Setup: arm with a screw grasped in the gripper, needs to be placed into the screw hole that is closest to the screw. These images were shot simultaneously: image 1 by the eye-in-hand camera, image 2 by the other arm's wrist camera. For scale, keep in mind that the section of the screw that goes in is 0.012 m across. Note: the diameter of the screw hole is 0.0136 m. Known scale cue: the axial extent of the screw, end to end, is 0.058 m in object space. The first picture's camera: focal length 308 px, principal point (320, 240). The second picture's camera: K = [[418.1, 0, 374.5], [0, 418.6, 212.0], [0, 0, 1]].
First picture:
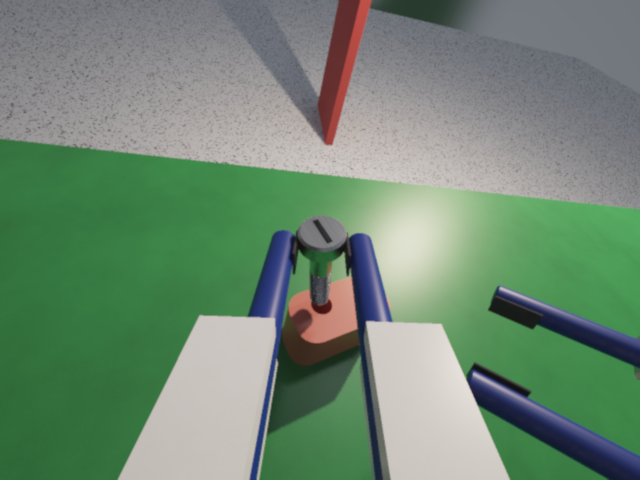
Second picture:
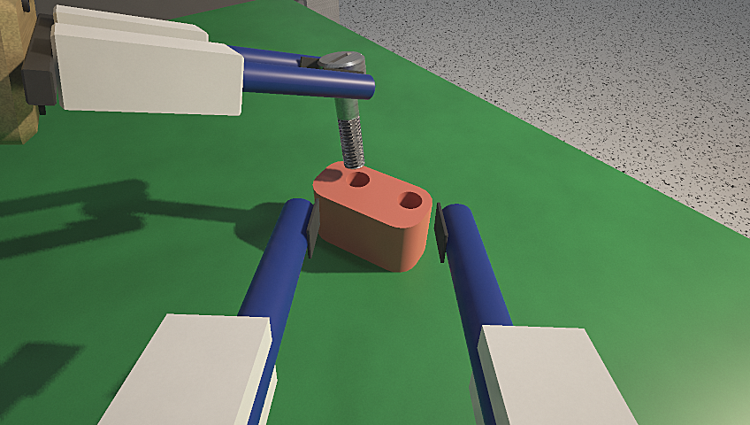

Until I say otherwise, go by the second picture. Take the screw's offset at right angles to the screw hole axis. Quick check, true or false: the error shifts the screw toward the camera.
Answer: False
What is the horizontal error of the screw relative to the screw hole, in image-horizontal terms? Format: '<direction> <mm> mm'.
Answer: left 1.7 mm
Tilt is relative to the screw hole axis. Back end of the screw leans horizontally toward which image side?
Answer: Left
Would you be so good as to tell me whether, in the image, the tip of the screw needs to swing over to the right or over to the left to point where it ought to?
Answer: It needs to swing 6° over to the left.
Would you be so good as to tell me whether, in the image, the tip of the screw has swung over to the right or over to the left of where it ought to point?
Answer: It has swung 6° over to the right.
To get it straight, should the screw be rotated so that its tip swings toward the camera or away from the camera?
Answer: Away from the camera
